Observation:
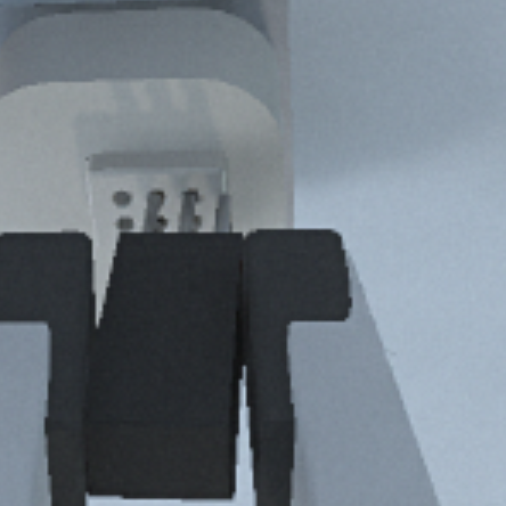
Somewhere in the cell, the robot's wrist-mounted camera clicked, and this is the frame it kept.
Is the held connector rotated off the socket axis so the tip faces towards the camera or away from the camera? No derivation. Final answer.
Away
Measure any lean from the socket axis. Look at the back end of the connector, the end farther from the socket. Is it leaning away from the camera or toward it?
Toward it
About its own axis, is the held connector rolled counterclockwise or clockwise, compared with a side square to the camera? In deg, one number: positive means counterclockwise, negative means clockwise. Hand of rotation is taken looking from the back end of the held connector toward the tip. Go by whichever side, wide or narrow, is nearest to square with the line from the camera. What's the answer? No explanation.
10
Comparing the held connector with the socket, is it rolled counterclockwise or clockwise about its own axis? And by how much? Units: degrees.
Counterclockwise, 1 deg
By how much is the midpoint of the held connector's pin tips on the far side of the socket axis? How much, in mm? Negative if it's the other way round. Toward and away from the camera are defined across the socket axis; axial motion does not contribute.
-1
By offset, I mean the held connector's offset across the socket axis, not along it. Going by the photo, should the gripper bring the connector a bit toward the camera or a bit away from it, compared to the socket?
A bit away from the camera, 1 mm.
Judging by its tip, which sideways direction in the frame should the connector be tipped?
Left
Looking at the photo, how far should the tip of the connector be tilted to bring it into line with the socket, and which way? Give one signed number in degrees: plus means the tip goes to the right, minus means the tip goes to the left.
-3°
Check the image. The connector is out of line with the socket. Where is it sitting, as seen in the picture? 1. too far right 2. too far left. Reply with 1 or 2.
1
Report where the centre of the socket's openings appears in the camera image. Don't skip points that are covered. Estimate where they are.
(158, 211)
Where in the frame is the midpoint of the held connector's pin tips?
(190, 213)
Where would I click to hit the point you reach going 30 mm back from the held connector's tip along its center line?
(160, 430)
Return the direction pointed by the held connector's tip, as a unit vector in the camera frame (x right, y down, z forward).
[0.12, -0.43, 0.90]
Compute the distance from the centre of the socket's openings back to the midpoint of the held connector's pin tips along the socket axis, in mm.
1 mm
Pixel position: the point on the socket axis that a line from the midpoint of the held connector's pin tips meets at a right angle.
(158, 220)
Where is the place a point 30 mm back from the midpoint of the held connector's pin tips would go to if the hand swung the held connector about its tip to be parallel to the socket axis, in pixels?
(180, 466)
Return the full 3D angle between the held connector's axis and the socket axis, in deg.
8 deg
